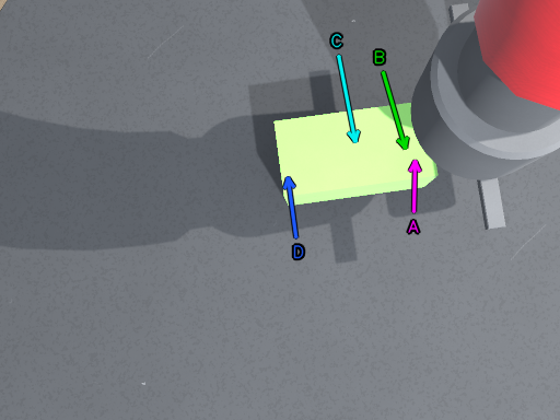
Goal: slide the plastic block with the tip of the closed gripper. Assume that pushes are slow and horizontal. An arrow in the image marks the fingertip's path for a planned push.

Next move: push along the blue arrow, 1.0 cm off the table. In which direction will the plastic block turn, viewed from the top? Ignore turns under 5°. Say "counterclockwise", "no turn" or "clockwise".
clockwise
